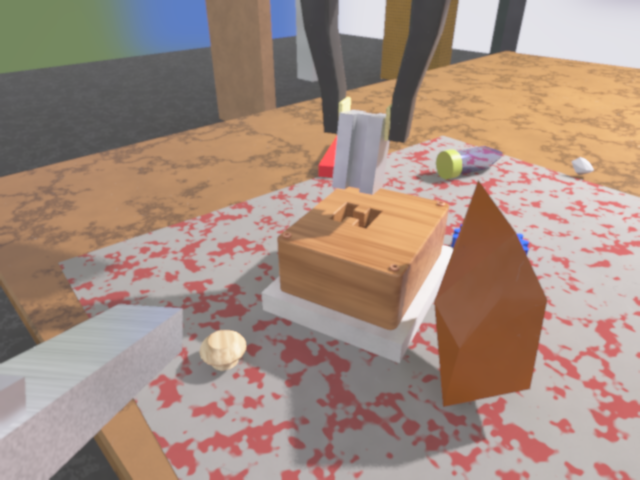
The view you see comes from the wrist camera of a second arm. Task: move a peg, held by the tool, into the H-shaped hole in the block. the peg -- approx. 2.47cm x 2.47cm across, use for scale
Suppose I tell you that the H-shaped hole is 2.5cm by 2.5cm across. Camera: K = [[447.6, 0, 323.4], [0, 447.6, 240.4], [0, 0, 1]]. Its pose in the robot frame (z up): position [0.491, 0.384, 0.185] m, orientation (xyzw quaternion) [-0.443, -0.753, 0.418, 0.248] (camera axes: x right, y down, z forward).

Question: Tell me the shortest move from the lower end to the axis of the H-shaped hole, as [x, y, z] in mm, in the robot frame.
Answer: [-0.4, -0.8, 0.0]
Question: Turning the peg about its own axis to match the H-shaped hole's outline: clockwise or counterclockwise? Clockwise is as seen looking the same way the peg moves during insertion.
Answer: clockwise
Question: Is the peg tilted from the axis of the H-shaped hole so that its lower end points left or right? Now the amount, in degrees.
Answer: 4° left
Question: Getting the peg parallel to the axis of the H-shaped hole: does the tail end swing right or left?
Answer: left
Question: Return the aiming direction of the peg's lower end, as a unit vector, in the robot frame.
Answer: [0.20, 0.00, -0.98]
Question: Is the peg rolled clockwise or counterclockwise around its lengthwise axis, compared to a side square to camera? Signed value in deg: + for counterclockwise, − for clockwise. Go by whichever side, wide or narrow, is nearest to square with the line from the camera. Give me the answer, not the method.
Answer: -15
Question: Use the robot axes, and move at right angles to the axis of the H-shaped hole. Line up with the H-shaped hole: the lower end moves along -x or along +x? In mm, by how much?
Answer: 0.4 mm -x
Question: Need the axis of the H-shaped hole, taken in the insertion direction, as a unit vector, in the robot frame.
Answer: [0.00, 0.00, -1.00]
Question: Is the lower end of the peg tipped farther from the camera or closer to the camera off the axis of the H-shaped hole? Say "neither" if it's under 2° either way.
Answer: closer
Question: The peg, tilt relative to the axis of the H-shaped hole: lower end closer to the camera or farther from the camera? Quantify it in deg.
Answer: 11° closer
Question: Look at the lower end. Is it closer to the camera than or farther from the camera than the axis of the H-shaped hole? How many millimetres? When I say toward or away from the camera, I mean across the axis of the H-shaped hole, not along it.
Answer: 0.7 mm closer
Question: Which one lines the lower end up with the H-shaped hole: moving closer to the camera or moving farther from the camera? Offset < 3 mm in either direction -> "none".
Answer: none
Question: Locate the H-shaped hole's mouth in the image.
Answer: (355, 214)
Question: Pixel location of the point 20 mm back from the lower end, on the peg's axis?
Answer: (362, 153)
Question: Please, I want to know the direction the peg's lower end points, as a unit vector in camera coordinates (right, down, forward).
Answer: [-0.09, 0.92, 0.37]
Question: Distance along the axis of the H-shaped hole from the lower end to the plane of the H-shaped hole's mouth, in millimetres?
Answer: 19.5 mm
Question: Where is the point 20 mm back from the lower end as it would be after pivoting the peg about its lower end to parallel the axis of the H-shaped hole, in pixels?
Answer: (359, 155)
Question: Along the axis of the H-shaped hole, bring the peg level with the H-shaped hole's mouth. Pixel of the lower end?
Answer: (356, 215)
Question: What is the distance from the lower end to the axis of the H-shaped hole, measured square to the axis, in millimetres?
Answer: 0.9
